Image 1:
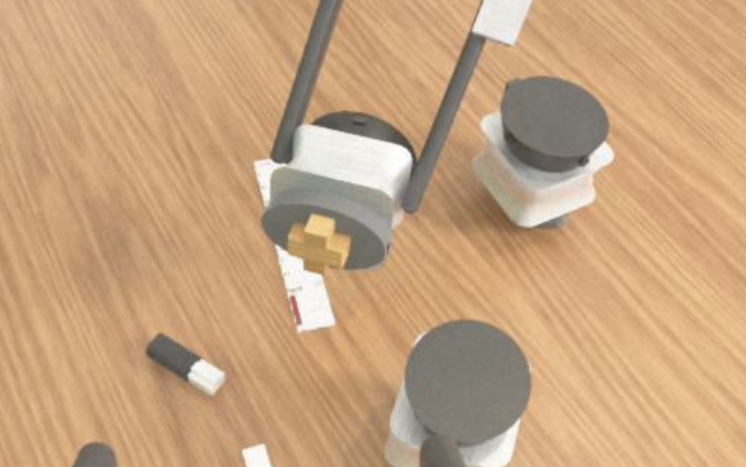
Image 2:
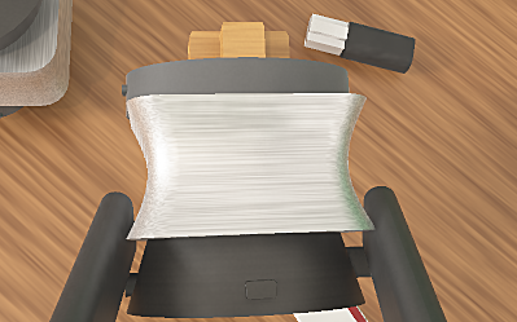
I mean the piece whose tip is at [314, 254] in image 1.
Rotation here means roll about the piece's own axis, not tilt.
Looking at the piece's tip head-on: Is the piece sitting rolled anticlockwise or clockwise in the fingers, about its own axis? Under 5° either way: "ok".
anticlockwise
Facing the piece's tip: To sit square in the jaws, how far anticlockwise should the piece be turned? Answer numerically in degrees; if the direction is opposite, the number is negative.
-9
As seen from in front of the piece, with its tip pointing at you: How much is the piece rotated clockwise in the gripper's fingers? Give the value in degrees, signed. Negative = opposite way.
-9
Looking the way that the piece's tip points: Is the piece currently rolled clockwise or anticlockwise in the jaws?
clockwise
